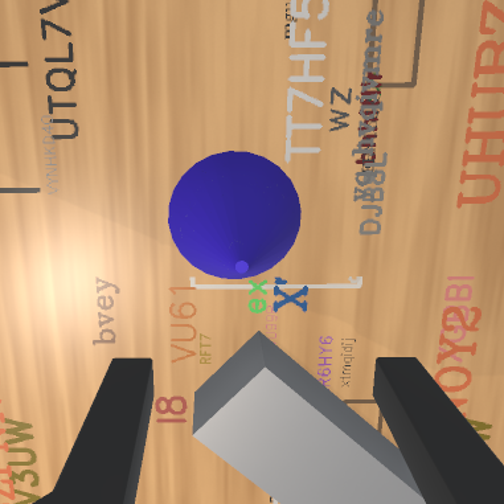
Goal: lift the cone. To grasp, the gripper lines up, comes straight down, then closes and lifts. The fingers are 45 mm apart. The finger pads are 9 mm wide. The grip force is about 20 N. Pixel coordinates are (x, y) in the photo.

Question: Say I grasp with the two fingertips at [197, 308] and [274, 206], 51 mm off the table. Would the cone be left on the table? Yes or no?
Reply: No
